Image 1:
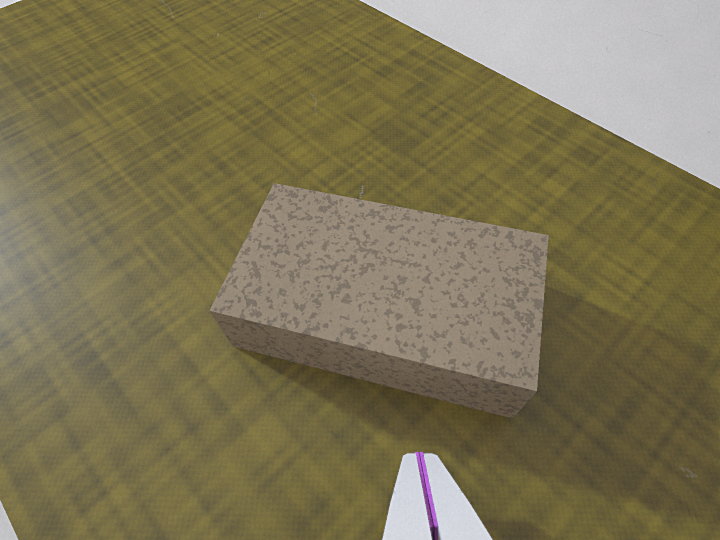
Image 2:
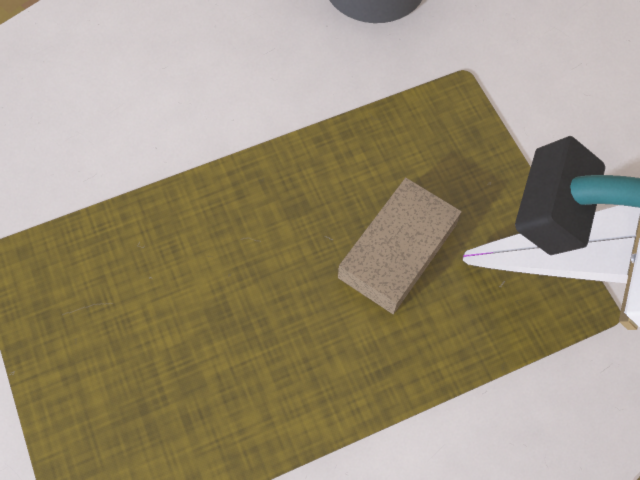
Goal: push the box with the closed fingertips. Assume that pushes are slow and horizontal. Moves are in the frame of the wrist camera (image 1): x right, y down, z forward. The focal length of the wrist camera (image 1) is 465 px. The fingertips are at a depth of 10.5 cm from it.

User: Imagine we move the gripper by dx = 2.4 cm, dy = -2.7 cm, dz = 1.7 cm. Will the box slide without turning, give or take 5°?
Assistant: No.
